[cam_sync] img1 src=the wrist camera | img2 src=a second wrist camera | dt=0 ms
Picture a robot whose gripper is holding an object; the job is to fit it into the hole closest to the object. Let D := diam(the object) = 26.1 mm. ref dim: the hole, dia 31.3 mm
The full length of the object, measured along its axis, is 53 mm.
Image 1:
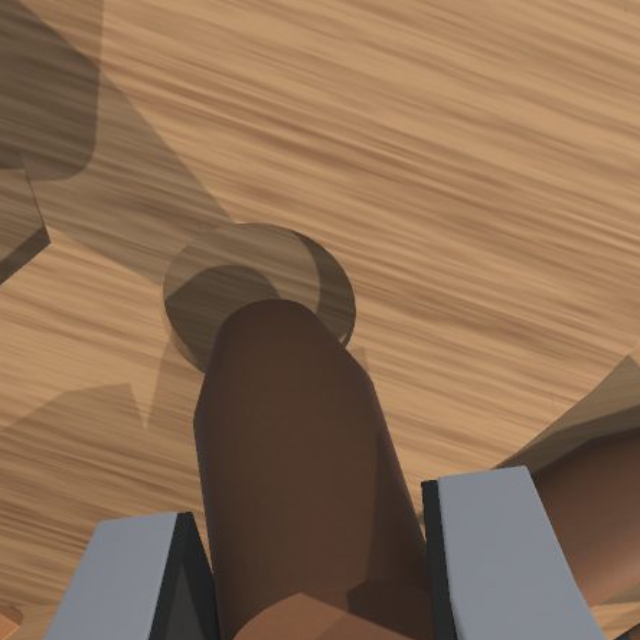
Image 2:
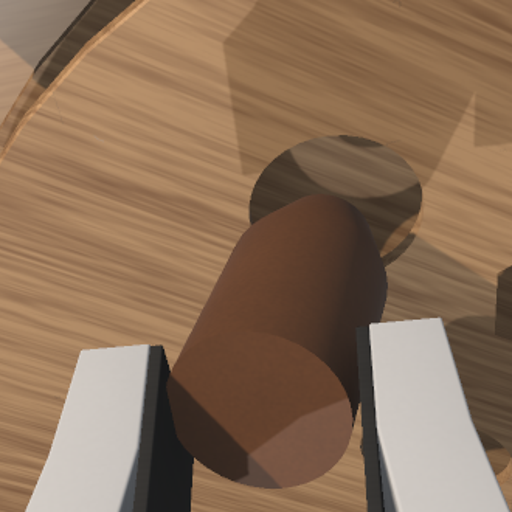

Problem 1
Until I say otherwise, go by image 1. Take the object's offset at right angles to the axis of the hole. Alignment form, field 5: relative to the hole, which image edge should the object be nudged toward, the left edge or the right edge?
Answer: Left edge
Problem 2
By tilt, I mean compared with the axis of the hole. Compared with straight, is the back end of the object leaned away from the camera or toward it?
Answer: Away from the camera
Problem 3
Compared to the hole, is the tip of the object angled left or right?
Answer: Left.
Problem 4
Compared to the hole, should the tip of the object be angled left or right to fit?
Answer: Right.
